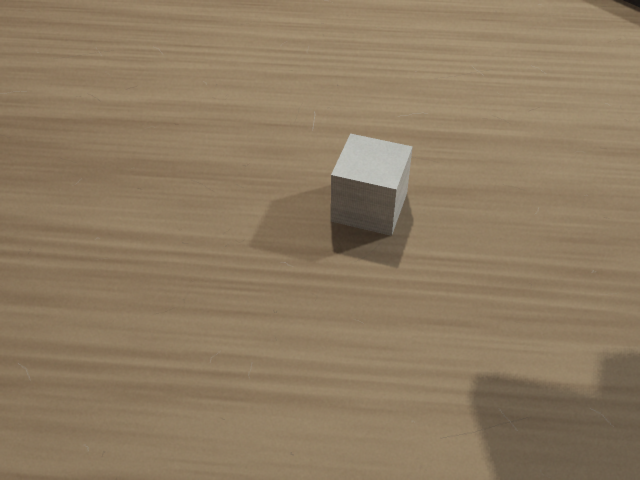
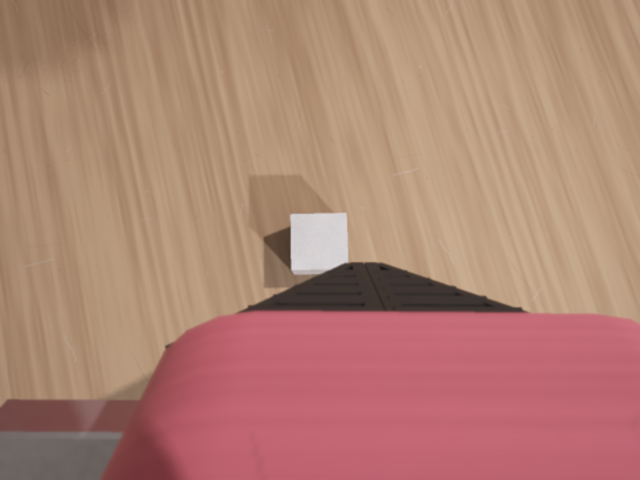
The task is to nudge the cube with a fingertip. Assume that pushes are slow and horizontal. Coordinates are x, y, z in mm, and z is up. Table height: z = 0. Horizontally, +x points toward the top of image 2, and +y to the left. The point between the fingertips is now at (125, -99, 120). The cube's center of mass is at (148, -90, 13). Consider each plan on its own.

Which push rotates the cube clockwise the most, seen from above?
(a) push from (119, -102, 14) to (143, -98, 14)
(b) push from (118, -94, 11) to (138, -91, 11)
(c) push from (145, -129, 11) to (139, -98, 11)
(c)

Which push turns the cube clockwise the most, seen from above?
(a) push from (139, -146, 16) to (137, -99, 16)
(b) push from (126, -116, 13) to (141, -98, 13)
(a)

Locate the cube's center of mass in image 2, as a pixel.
(319, 245)

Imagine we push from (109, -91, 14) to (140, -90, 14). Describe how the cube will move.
It slides along with almost no turn.
